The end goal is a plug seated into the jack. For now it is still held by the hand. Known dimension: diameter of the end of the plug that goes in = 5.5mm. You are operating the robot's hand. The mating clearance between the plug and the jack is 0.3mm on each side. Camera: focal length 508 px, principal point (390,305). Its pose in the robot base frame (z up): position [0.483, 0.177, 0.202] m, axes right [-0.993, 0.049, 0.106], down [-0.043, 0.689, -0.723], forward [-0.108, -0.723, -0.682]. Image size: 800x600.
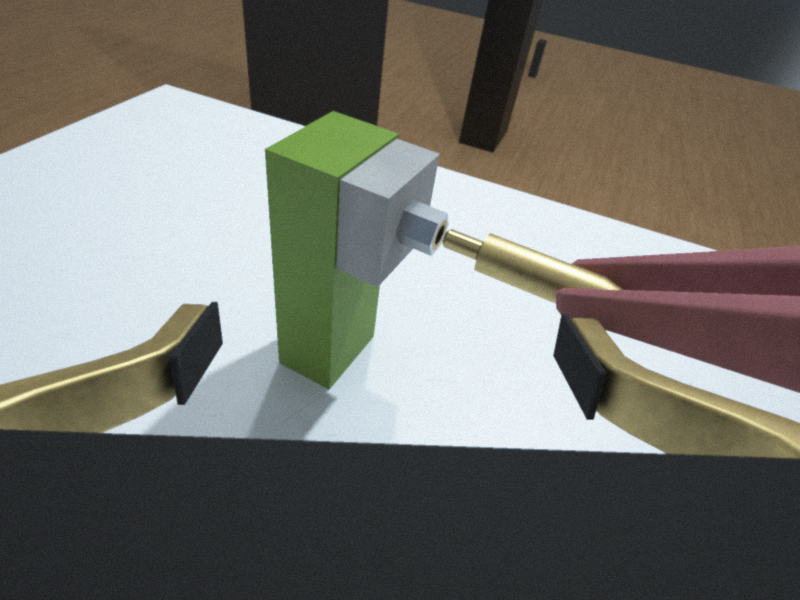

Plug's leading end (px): (445,237)
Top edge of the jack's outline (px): (443,225)
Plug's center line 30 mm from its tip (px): (551,279)
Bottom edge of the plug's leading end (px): (442,243)
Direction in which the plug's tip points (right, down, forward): [-0.87, -0.40, 0.28]
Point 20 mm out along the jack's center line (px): (505,261)
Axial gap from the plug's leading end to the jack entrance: 0.0032 m
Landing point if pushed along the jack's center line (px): (434,233)
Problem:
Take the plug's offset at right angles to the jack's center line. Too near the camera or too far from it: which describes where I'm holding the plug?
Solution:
Too near the camera.
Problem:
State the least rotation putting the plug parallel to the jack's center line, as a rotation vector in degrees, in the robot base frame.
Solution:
[0, 0, 0]
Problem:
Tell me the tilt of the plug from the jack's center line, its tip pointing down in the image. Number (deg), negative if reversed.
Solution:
0
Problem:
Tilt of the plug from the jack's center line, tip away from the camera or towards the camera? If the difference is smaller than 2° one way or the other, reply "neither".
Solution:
neither
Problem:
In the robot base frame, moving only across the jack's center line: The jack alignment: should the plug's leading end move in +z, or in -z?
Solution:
-z
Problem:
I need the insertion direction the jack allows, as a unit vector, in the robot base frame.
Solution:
[0.85, -0.53, 0.00]
